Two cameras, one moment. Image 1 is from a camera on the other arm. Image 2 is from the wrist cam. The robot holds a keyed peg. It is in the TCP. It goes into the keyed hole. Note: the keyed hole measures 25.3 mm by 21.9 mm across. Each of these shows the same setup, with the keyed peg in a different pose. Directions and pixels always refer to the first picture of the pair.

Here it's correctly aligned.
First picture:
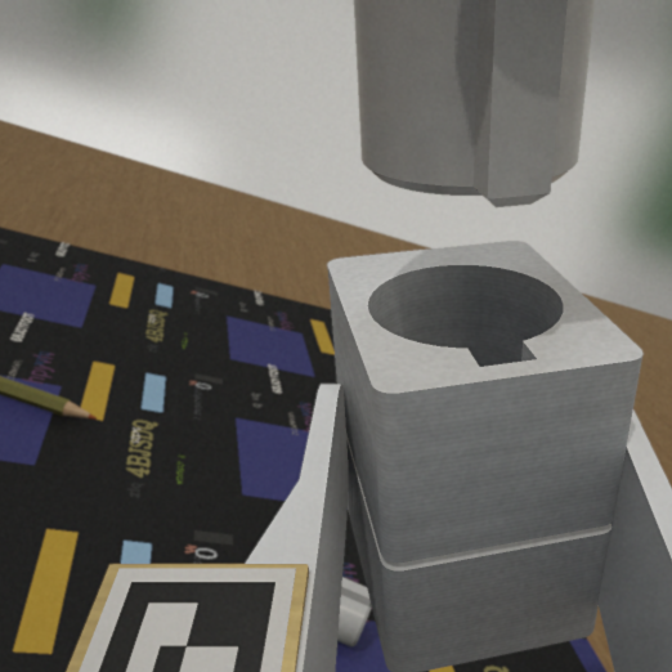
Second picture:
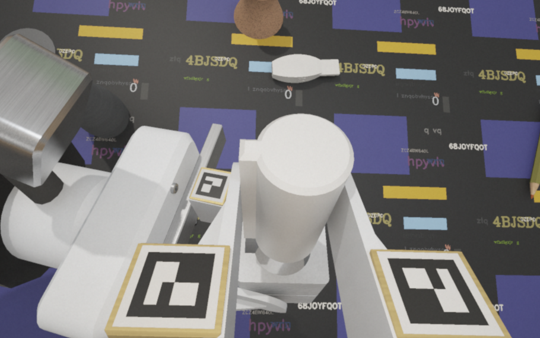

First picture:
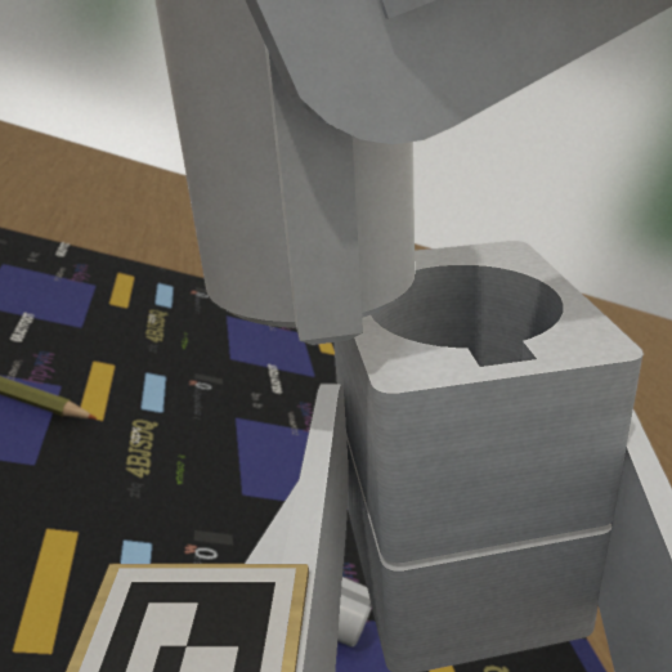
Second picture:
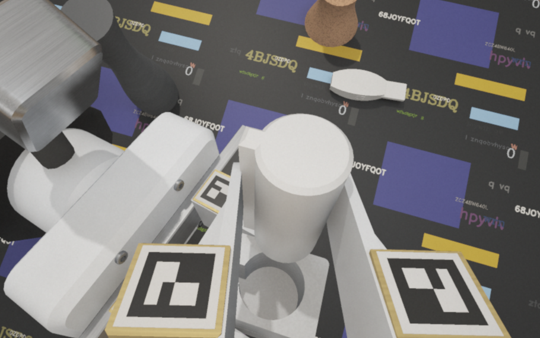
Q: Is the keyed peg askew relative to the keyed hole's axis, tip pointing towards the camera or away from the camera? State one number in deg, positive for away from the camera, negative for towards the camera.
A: 0
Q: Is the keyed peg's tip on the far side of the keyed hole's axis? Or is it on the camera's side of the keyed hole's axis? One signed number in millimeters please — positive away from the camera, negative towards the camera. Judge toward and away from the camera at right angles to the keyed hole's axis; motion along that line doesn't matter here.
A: -3
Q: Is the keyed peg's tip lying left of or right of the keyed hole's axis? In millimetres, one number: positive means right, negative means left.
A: -17
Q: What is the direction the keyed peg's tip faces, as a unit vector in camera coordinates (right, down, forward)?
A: [0.02, 0.85, 0.53]
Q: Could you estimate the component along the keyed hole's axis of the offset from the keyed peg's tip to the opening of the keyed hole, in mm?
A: 4 mm

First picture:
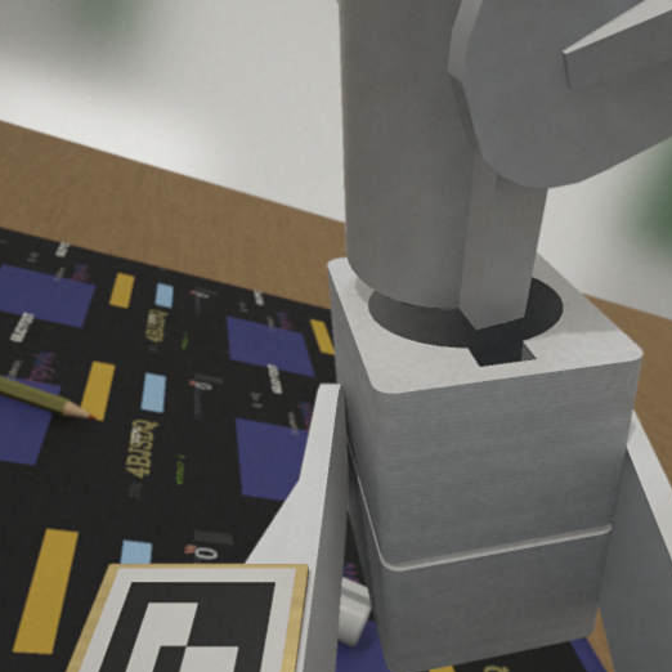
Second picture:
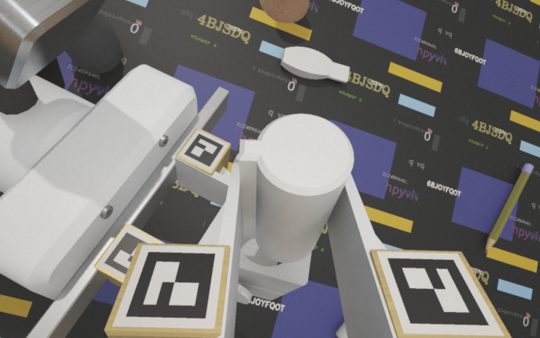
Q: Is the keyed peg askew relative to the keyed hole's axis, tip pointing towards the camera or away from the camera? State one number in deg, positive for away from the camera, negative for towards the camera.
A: 13
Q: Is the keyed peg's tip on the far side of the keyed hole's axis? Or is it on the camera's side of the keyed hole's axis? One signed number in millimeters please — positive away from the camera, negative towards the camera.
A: 5
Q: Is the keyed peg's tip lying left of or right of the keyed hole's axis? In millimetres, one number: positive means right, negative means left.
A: -3
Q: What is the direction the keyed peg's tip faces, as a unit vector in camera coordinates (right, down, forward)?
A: [-0.03, 0.71, 0.71]
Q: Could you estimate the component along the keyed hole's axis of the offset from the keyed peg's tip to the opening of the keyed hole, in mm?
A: 3 mm
